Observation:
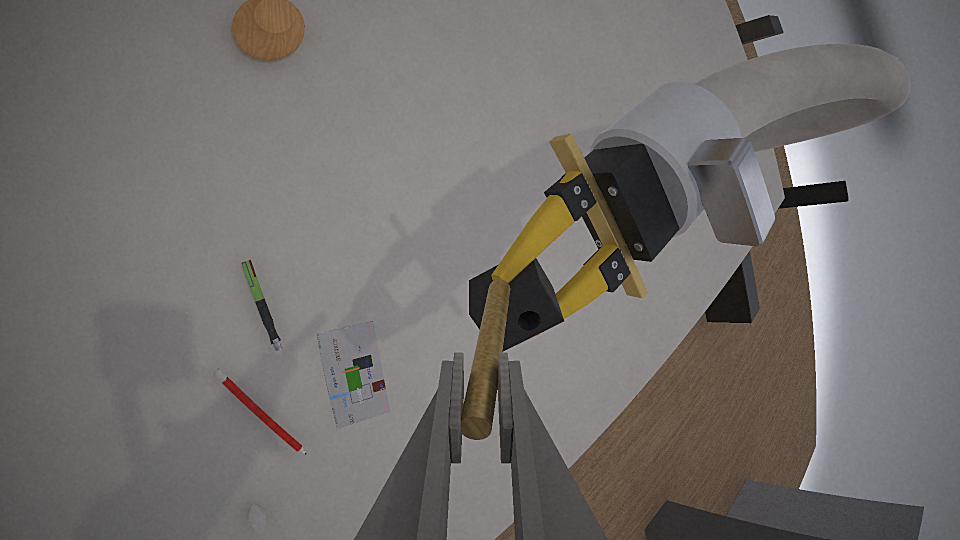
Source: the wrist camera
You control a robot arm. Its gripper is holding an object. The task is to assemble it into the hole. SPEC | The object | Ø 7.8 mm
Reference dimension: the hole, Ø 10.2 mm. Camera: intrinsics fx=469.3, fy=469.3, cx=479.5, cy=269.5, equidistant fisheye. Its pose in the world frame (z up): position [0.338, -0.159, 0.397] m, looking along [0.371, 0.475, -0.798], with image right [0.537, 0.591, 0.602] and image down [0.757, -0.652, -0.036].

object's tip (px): (499, 289)
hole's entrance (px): (529, 321)
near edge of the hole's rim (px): (527, 311)
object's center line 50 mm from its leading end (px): (484, 374)
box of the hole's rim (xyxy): [517, 311, 540, 330]
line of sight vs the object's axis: 28.0°
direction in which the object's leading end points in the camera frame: [0.12, -0.43, 0.90]
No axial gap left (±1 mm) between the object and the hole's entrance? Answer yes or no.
no
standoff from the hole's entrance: 26.7 mm
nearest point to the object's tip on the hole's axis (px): (536, 356)
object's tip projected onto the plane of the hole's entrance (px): (495, 258)
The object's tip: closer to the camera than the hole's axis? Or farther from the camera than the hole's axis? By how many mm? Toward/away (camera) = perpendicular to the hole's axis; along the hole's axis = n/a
closer, 32.6 mm
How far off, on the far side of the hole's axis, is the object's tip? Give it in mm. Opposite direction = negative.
-32.6
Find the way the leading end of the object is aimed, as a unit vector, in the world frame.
[0.07, 0.77, -0.63]
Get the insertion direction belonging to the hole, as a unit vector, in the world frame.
[0.00, 0.70, -0.72]
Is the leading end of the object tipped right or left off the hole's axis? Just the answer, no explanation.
right
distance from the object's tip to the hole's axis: 33.9 mm
